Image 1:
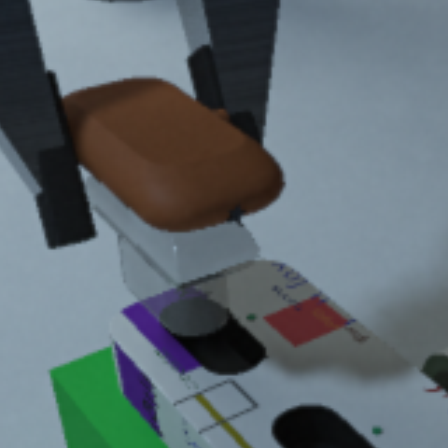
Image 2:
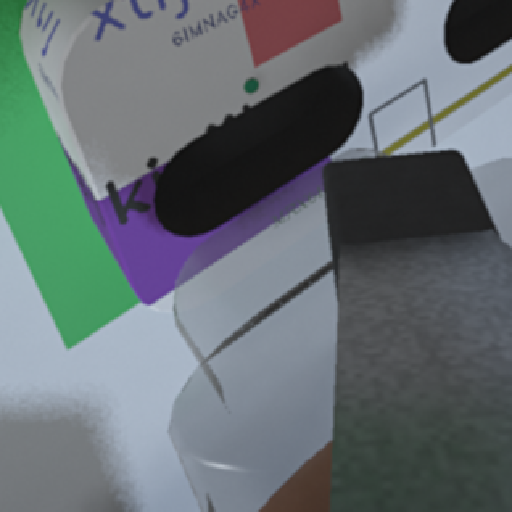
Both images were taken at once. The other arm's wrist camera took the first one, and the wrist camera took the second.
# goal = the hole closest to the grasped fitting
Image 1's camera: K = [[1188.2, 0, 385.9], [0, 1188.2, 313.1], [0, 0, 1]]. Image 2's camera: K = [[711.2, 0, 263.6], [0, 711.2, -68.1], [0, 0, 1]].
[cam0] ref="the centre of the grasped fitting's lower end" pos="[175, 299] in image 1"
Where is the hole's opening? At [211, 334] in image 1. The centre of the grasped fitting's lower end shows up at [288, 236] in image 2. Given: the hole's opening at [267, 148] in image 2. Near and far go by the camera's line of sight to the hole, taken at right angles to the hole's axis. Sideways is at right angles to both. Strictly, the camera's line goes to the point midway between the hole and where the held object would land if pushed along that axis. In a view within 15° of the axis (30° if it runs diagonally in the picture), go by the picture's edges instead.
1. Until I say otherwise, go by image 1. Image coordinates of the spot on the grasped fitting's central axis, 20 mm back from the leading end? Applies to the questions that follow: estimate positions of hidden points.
[166, 213]
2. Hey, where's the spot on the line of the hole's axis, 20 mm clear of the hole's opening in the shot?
[200, 253]
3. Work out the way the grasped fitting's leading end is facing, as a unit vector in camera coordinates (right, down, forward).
[-0.01, 0.84, 0.55]
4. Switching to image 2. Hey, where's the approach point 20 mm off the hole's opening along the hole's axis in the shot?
[369, 241]
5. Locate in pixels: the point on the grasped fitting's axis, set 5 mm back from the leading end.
[313, 261]
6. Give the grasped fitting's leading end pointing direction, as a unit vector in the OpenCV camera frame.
[-0.51, -0.19, 0.84]
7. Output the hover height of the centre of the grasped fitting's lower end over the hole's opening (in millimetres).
8.9 mm
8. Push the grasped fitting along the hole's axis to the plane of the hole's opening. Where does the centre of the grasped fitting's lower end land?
[250, 195]
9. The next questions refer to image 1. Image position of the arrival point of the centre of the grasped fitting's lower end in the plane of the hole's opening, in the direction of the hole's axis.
[180, 334]
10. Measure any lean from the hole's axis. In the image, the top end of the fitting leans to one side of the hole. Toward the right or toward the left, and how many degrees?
Toward the right, 2°
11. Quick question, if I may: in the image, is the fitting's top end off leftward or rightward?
It is off 2° rightward.
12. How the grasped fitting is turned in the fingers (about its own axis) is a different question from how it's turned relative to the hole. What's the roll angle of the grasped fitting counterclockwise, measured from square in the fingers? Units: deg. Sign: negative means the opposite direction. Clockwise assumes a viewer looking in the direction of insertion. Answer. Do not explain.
+8
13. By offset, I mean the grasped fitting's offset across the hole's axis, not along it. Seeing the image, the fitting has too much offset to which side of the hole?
The left
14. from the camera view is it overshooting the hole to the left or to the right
to the left
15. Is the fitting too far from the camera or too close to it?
Too far from the camera, by 1.5 mm.
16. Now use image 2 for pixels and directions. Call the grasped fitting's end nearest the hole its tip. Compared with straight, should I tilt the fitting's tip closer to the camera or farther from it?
Closer to the camera.
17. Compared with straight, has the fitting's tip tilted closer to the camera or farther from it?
Farther from the camera.
